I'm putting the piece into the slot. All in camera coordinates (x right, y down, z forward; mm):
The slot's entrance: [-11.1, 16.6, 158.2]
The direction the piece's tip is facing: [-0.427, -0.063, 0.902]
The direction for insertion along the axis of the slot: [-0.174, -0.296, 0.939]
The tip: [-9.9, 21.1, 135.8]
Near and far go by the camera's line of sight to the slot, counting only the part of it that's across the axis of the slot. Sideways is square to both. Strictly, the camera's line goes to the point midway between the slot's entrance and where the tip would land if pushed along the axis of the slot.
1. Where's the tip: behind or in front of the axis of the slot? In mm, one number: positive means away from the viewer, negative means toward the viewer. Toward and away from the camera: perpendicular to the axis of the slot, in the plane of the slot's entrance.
-3.0
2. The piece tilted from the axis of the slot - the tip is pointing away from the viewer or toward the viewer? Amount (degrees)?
9 degrees away
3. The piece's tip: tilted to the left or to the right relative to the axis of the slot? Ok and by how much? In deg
18 degrees left
